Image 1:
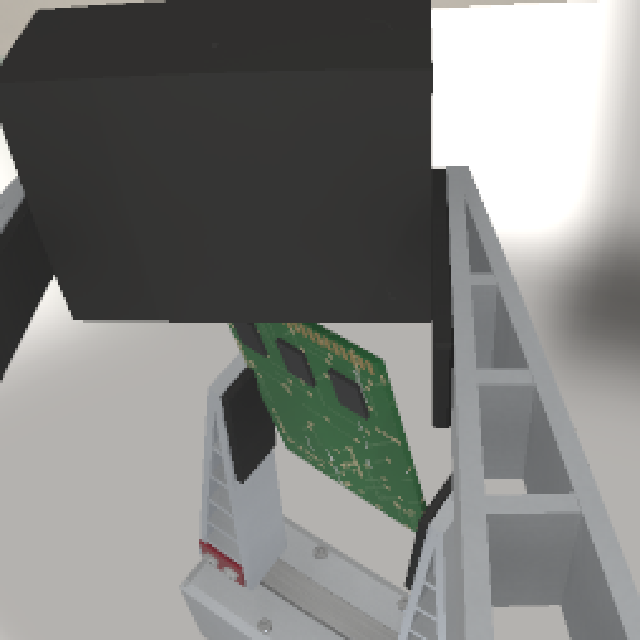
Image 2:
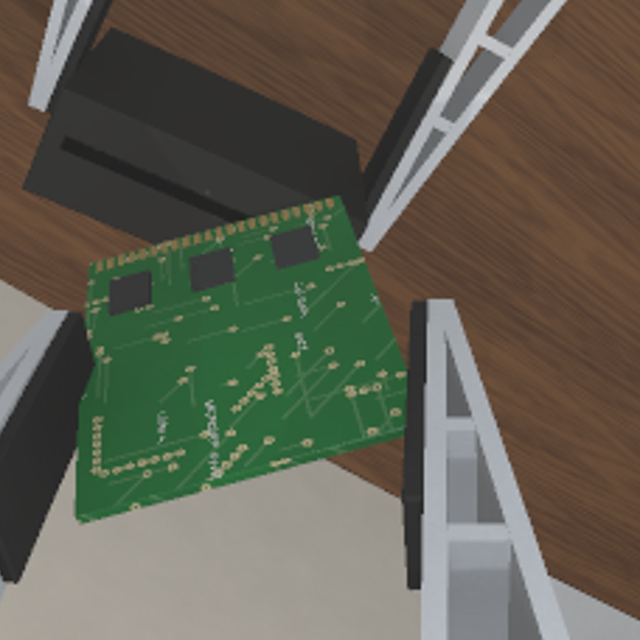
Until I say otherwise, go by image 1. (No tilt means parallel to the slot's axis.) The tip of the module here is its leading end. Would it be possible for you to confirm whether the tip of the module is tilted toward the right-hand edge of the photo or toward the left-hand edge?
It is tilted toward the left-hand edge.
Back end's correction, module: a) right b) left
b
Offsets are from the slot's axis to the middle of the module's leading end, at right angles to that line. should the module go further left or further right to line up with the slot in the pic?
further left
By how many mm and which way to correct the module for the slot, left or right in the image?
8 mm left
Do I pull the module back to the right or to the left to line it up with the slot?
left
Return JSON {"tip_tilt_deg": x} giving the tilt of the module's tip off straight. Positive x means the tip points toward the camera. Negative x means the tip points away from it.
{"tip_tilt_deg": -2.4}
